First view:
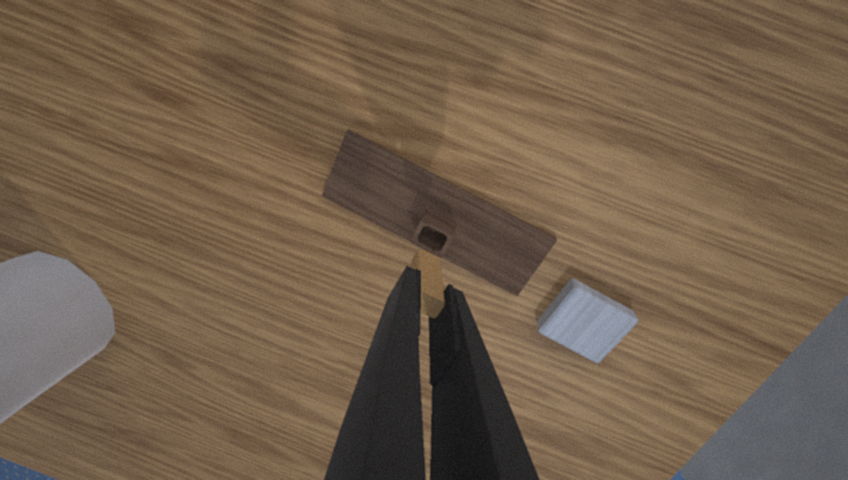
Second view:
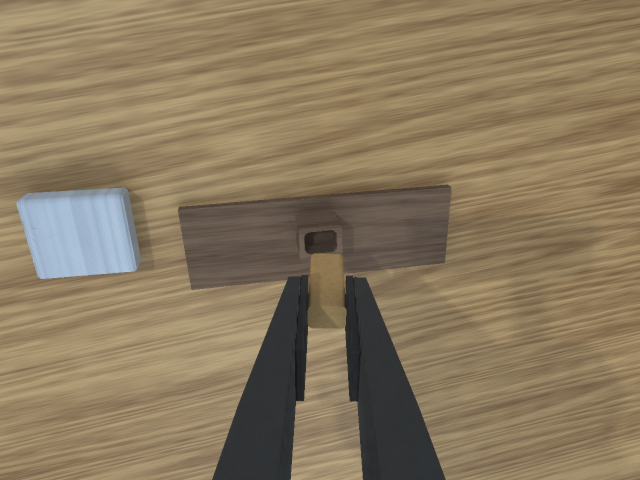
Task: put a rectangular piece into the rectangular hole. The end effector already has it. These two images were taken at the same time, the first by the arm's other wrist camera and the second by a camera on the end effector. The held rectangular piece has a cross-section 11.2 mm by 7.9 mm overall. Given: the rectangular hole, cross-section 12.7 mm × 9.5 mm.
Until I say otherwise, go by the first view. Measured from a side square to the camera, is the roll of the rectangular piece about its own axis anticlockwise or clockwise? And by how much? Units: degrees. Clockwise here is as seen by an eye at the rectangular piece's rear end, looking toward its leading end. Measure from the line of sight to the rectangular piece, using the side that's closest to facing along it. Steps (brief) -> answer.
Across its leading end, its midline runs from (414, 255) to (437, 266)
Square to the camera, that would run from (412, 260) to (439, 260)
So it's rolled about 29° clockwise
Final answer: Clockwise, 29°
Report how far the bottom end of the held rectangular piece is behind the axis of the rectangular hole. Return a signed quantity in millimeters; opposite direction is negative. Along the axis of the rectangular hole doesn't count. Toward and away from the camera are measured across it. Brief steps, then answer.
The first view: leading end at (426, 260), rectangular hole at (431, 238)
The second view: leading end at (326, 263), rectangular hole at (320, 242)
Let g be the gap along the axis, d the offset away from the first view's camera, and s the offset to the right in the first view
s ≈ 0.8 mm
In the first view it looks 9.5 mm out along the axis: 0.4 g + 0.92 d - 0.01 s = 9.5
In the second view it looks 7.7 mm out along the axis: 0.44 g - 0.89 d - 0.12 s = 7.7
Solving: g = 20.6 mm, d = 1.4 mm
Final answer: +1.4
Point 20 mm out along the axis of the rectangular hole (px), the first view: (425, 256)
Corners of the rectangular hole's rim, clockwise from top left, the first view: (424, 224), (448, 236), (439, 252), (415, 240)
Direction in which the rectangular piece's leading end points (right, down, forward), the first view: [0.00, -0.43, 0.90]
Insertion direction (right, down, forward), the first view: [0.16, -0.38, 0.91]
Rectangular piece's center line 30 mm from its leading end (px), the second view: (326, 313)
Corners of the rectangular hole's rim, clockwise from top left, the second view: (304, 233), (336, 230), (337, 251), (305, 254)
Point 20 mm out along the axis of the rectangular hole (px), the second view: (329, 265)
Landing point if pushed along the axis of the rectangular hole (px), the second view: (318, 239)
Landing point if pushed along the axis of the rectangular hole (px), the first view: (432, 242)
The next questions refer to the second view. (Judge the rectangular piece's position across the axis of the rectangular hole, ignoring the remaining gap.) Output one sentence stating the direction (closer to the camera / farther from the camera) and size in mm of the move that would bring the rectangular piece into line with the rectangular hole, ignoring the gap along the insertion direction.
Move it 1.5 mm farther from the camera.
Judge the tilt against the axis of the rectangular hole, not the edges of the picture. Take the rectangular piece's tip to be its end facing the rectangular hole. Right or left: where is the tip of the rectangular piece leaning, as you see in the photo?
right
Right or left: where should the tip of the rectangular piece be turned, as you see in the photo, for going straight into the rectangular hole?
left
